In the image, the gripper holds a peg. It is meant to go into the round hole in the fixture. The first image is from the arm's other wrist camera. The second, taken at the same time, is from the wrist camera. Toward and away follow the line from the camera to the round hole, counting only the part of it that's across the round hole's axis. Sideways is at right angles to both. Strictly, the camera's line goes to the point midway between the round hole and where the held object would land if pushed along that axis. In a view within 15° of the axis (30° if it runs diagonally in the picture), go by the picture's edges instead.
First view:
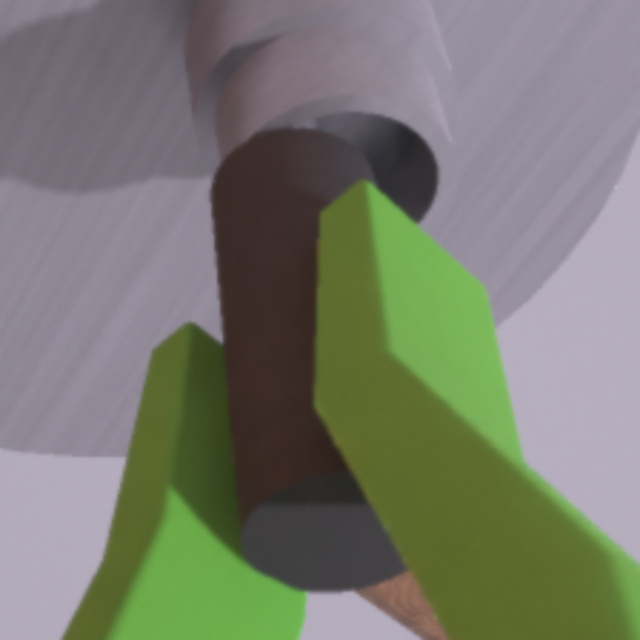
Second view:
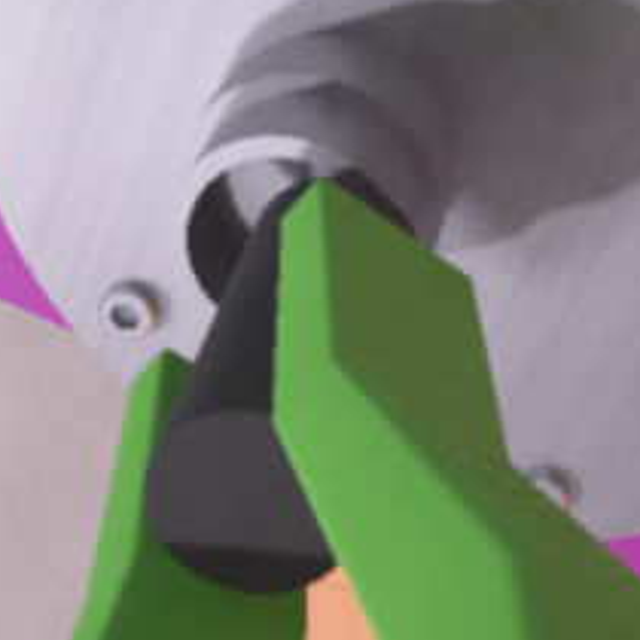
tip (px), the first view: (293, 193)
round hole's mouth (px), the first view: (343, 188)
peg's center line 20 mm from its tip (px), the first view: (315, 346)
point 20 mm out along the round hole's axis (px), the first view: (378, 341)
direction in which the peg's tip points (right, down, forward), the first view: [-0.16, -0.73, 0.66]
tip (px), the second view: (335, 255)
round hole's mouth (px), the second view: (283, 251)
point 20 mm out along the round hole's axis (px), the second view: (232, 356)
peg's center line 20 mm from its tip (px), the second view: (298, 364)
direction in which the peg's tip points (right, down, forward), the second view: [0.09, -0.51, 0.86]
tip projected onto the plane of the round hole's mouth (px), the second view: (336, 253)
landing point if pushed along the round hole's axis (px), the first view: (292, 190)

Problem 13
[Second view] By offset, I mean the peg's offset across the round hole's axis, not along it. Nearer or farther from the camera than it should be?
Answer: nearer

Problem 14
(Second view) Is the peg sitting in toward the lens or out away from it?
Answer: in

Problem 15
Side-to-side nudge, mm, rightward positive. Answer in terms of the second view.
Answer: -4.4 mm

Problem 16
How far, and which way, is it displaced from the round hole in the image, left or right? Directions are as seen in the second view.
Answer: 4.4 mm right

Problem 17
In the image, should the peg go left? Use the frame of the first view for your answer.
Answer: No

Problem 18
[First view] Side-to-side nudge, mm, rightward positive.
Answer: 4.7 mm
